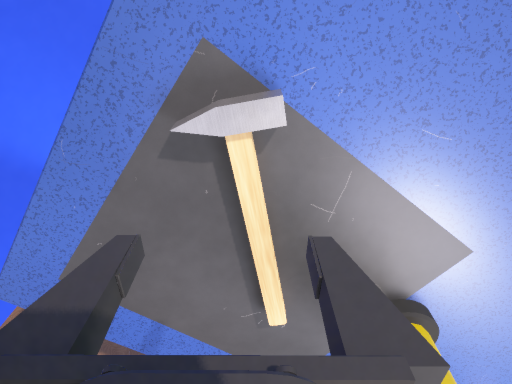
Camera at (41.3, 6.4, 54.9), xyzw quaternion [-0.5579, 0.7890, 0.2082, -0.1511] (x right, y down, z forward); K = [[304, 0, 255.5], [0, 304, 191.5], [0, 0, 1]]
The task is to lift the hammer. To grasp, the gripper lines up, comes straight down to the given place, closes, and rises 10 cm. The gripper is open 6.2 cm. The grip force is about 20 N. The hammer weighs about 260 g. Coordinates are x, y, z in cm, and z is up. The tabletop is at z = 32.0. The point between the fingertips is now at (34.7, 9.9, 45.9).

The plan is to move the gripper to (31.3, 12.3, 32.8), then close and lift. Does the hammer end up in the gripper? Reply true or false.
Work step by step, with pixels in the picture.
Open fingertips: (188, 177) and (264, 178)
Their height above the table: 0.8 cm
Way in: clear.
The fingers overlap it by 0.8 cm from their tips.
Width at the pads: 1.8 cm
Once gripped, the pads press on it head-on.
Weight: about 260 g
Center of mass: (242, 138), 3.6 cm horizontally from the middle of where it's gripped
The pads can hold that.
Answer: true

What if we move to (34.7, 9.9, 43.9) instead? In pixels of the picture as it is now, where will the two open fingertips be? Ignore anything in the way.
(157, 214) and (299, 215)
